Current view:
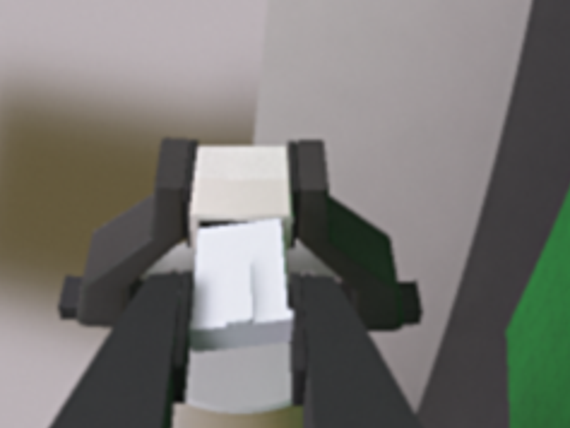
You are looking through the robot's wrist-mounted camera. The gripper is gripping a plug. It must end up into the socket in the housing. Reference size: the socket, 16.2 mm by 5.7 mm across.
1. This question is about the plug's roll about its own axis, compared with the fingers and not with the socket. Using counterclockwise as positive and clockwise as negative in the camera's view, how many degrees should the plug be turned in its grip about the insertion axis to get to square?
-10°
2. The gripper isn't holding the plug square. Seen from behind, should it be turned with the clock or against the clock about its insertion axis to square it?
It should be turned with the clock.
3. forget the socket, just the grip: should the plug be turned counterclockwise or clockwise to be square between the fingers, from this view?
clockwise
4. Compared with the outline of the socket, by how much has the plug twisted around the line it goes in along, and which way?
Anticlockwise, 10°.
